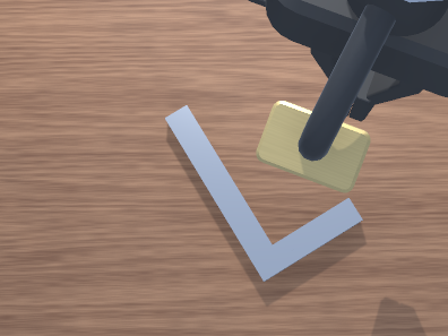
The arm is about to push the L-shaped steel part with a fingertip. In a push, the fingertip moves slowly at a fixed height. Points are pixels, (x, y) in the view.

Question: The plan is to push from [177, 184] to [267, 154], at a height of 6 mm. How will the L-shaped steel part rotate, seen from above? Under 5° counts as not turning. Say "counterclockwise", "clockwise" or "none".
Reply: clockwise
